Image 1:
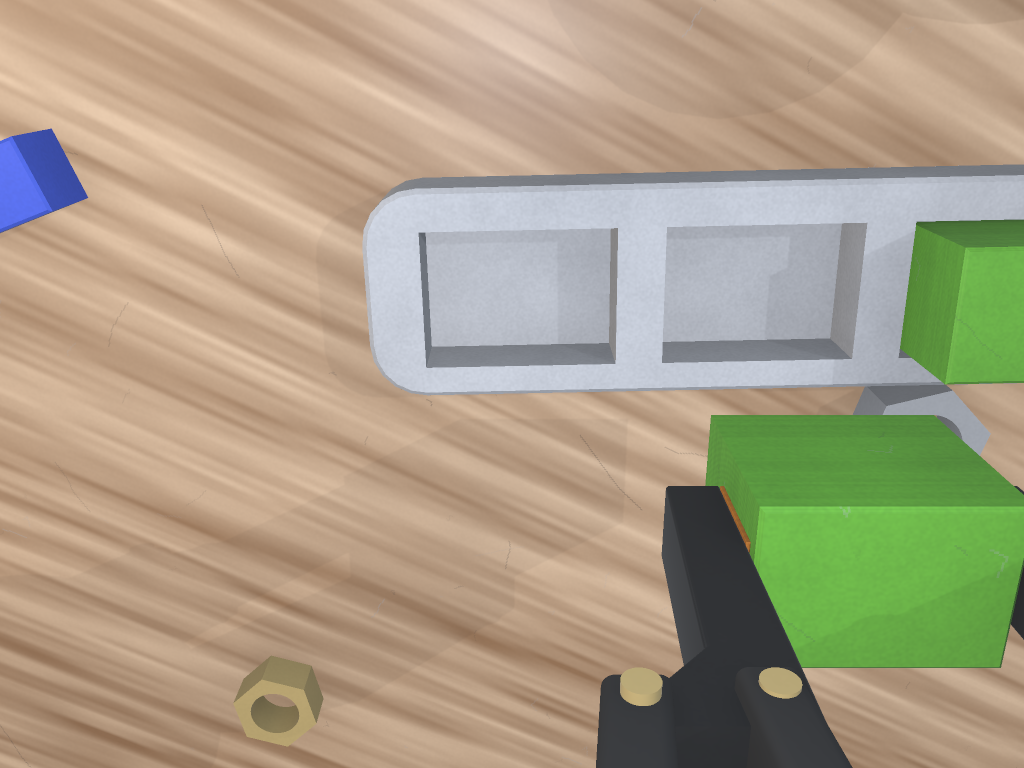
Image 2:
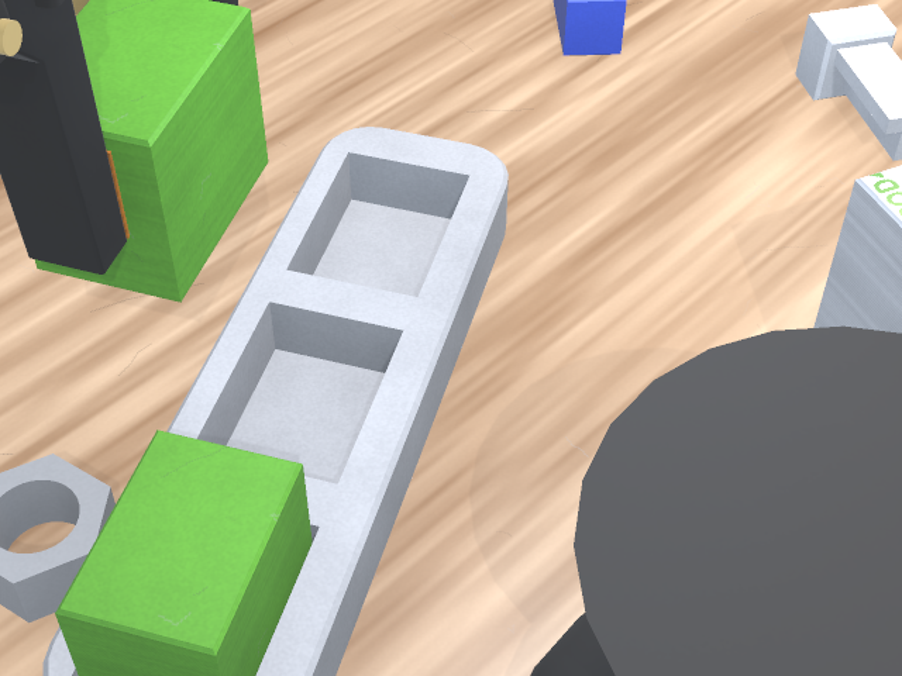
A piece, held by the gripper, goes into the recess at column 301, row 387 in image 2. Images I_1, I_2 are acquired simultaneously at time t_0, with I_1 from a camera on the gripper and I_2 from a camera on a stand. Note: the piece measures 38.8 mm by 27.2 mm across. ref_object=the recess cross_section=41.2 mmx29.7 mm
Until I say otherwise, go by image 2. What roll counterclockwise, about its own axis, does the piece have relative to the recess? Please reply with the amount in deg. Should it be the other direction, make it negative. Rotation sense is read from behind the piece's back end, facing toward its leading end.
-1
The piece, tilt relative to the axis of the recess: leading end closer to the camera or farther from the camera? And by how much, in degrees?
0°
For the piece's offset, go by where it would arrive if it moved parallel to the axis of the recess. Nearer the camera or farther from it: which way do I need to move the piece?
Nearer the camera.
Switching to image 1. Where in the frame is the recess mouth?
(761, 294)
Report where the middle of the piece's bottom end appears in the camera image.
(812, 483)
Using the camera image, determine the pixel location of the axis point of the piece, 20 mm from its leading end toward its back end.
(850, 539)
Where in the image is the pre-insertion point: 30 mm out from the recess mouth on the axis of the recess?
(803, 337)
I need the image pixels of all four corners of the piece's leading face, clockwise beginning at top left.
(713, 416), (927, 416), (905, 546), (703, 546)
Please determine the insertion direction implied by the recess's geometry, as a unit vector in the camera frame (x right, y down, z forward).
[0.00, -0.35, 0.94]
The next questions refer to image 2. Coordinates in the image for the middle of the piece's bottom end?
(158, 216)
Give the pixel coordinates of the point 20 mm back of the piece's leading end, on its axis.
(140, 128)
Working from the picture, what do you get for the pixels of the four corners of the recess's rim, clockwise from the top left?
(269, 301), (403, 330), (337, 484), (191, 449)
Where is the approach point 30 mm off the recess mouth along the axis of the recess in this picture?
(289, 280)
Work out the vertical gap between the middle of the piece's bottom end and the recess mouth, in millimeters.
40
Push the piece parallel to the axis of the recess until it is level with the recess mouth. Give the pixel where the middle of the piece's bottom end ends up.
(187, 364)
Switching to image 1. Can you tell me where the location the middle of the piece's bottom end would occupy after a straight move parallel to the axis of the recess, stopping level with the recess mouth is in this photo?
(756, 401)
